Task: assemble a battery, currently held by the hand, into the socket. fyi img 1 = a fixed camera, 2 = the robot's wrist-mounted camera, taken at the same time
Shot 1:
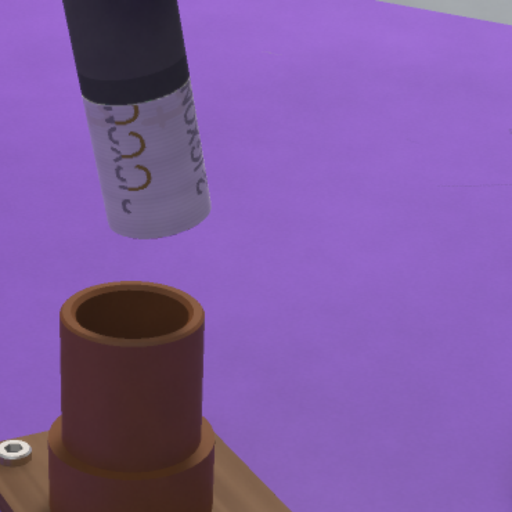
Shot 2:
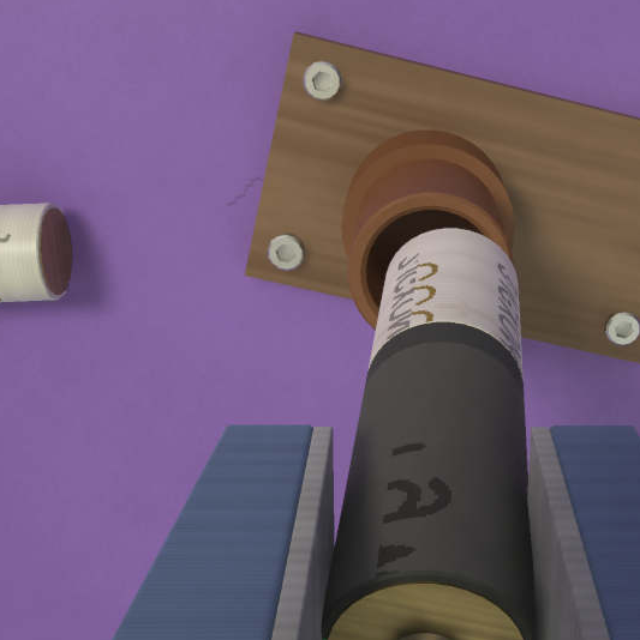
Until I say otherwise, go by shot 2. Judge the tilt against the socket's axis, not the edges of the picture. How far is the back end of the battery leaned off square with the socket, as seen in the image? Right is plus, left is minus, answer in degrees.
-4.8°
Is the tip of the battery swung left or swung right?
It's swung right.
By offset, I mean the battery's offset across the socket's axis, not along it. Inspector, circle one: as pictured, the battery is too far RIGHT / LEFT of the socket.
Right
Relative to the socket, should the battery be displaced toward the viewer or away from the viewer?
Away from the viewer
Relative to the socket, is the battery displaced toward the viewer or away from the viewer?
Toward the viewer
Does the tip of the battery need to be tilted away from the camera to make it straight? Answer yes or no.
yes
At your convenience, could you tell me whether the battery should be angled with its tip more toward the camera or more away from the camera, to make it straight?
Away
